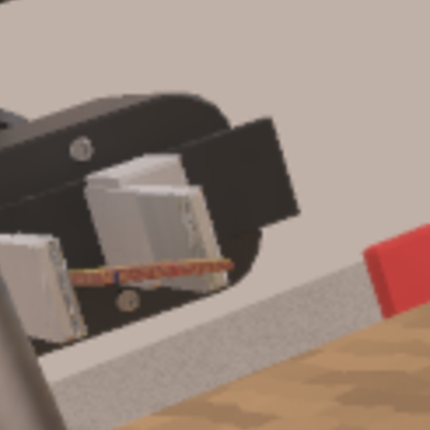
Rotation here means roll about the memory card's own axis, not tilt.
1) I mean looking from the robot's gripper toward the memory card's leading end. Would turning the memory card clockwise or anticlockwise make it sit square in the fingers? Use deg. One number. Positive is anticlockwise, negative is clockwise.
-12
